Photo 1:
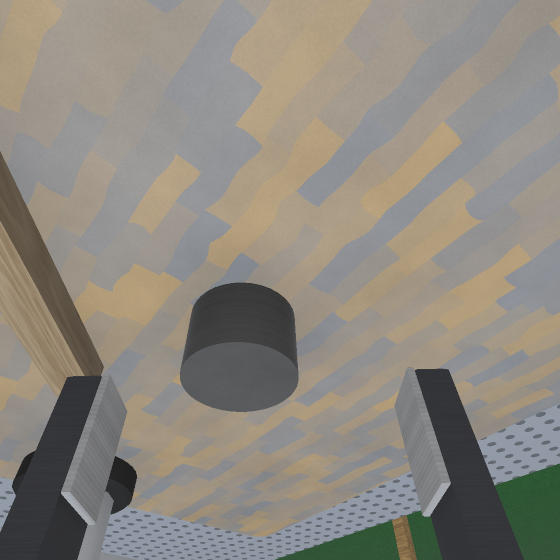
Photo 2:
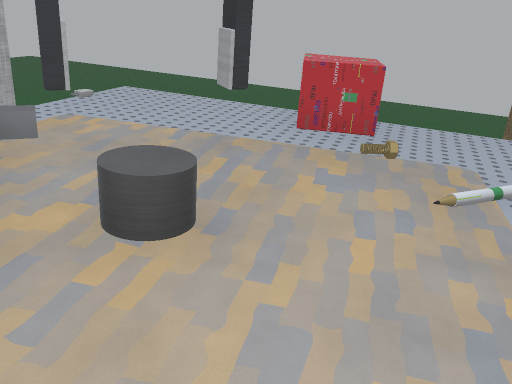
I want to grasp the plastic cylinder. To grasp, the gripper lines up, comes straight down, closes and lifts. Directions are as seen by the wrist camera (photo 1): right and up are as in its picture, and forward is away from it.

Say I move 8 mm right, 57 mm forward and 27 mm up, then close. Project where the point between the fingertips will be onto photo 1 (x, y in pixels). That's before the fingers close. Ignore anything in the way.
(283, 303)

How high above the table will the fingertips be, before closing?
12 mm

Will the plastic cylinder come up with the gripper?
No.

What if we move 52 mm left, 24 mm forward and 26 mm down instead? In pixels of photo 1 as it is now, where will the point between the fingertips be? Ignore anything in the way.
(136, 437)

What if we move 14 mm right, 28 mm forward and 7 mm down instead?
(297, 388)

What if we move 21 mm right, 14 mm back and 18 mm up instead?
(324, 343)

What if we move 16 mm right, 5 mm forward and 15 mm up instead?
(304, 345)

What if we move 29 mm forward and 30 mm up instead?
(263, 299)

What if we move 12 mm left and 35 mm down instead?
(227, 490)

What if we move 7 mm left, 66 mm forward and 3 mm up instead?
(251, 348)

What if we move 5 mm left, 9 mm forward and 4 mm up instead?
(247, 371)
